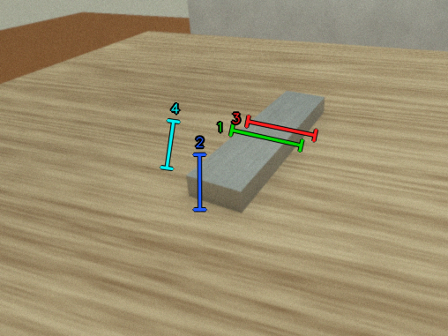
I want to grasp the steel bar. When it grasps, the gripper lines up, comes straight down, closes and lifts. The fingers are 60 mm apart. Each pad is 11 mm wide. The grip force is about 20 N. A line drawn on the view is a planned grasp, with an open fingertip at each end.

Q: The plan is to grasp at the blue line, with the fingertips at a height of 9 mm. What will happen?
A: It slips out as the fingers close.
